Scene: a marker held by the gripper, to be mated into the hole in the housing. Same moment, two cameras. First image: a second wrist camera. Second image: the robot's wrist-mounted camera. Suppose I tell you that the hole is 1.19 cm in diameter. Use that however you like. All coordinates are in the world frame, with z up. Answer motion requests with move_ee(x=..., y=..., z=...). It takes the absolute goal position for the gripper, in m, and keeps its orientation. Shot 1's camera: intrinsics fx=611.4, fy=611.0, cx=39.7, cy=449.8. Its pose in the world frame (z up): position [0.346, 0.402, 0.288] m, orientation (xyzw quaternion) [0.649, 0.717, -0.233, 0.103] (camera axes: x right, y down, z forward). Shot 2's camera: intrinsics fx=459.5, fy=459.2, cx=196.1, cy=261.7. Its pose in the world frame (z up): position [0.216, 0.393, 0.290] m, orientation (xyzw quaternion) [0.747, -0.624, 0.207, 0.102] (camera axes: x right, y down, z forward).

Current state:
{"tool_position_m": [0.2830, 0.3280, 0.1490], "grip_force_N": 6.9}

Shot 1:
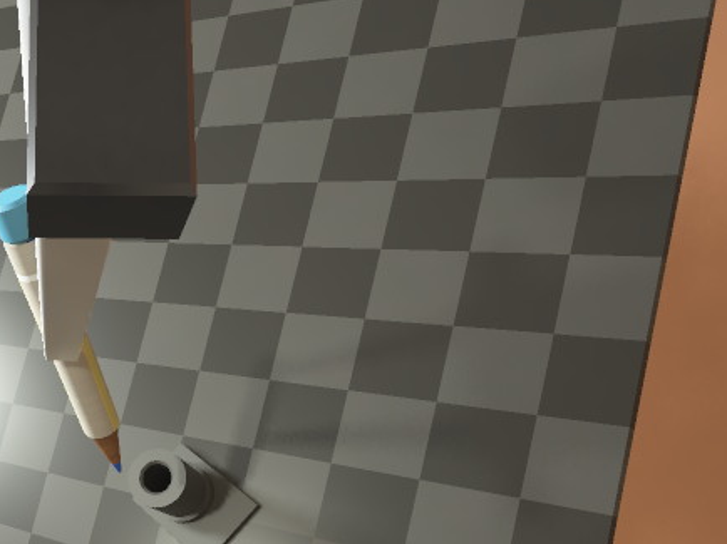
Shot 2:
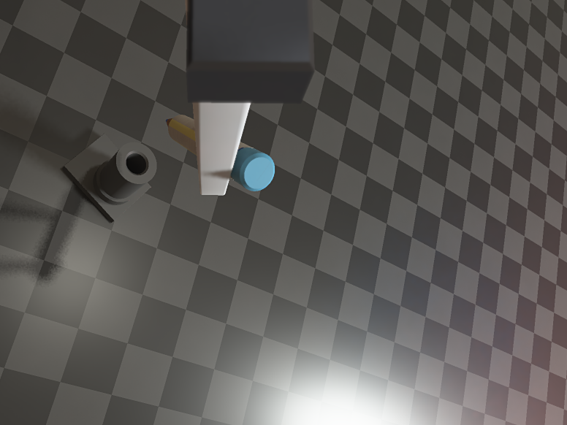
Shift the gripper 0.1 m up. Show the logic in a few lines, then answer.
Now at [0.2830, 0.3280, 0.1490]
Move by [0.0000, 0.0000, 0.1000]
x: 0.2830 + 0.0000 = 0.2830
y: 0.3280 + 0.0000 = 0.3280
z: 0.1490 + 0.1000 = 0.2490
Answer: move_ee(x=0.2830, y=0.3280, z=0.2490)
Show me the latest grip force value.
6.9 N
